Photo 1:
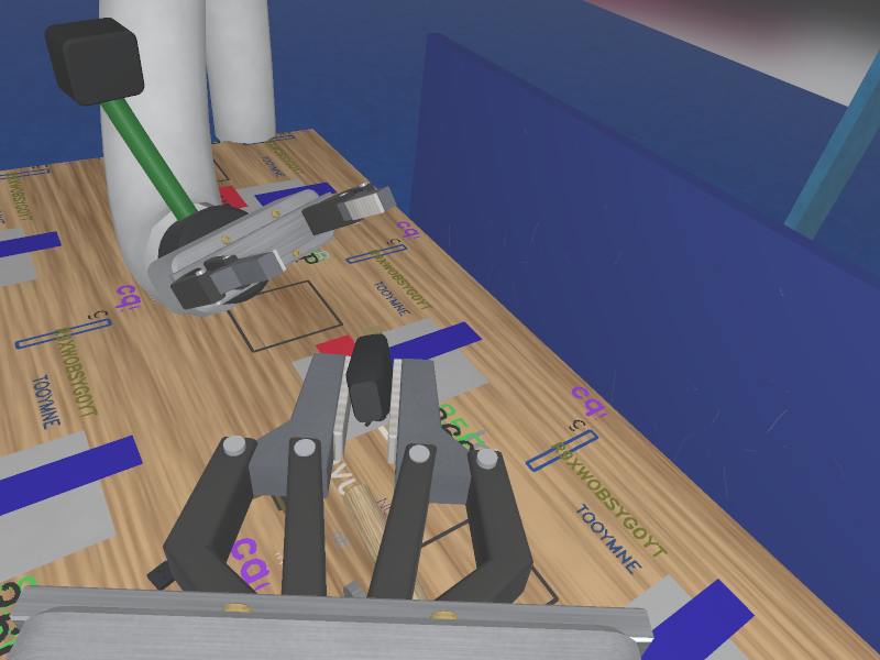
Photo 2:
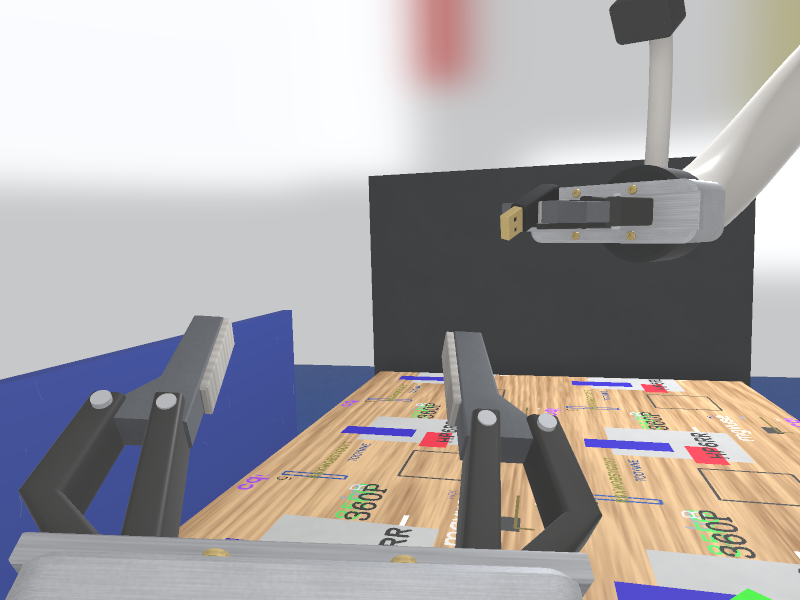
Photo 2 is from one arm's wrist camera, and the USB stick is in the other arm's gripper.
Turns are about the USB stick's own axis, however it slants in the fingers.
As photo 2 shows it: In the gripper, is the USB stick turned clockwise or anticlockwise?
clockwise

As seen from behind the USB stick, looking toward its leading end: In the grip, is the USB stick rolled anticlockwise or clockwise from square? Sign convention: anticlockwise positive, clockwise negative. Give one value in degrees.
14

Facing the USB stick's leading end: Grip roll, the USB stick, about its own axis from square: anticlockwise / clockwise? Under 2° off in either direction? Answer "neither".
clockwise
